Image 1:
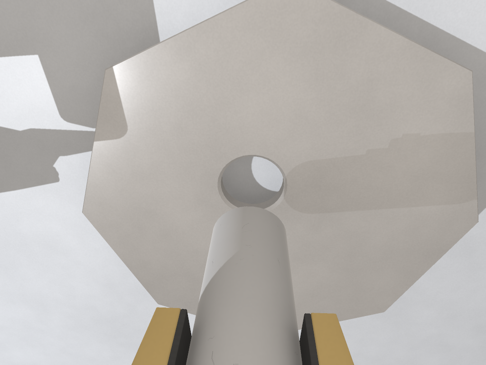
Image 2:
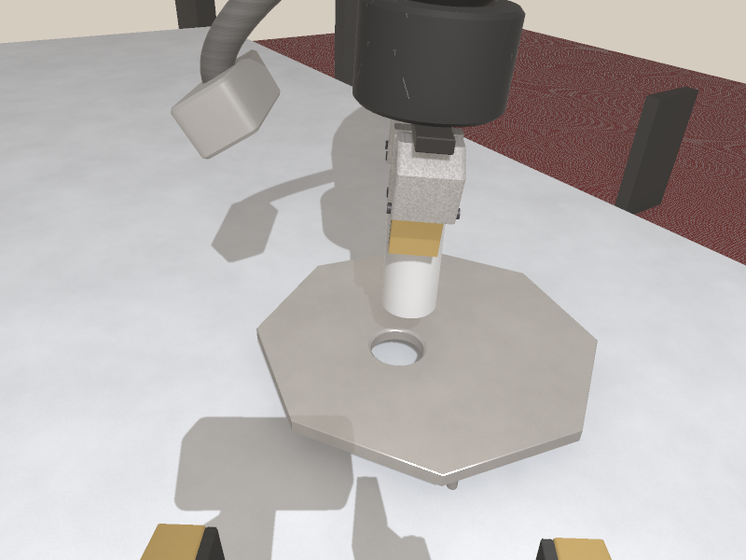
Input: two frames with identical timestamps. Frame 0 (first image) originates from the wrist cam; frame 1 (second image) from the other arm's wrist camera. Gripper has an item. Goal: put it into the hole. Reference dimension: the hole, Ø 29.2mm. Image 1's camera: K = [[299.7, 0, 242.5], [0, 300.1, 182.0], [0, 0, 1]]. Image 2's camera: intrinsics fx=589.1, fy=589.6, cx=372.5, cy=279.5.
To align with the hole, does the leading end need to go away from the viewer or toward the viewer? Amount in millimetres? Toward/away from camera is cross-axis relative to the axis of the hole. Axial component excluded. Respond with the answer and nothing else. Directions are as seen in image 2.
0 mm
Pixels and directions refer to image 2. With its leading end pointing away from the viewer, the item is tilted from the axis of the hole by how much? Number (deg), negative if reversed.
0
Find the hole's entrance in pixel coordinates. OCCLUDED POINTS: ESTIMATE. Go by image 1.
[252, 186]
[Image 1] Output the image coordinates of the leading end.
[249, 236]
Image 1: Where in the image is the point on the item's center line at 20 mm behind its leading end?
[247, 277]
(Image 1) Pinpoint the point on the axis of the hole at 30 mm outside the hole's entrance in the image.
[250, 228]
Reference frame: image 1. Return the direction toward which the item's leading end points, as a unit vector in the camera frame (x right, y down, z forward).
[0.04, -0.51, 0.86]
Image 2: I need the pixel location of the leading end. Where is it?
[408, 302]
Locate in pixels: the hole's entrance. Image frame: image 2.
[397, 345]
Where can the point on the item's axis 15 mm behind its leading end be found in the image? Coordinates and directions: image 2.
[410, 277]
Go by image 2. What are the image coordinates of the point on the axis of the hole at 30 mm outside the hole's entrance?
[400, 301]
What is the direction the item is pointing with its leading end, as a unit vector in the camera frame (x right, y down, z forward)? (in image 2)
[-0.04, 0.83, 0.55]
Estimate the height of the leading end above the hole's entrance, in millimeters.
30 mm
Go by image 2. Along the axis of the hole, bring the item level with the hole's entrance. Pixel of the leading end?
[404, 346]
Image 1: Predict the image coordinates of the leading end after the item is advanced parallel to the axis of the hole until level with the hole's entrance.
[250, 194]
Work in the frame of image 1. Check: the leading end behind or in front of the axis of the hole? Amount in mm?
Behind, 4 mm
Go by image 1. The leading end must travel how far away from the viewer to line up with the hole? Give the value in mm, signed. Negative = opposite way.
-4
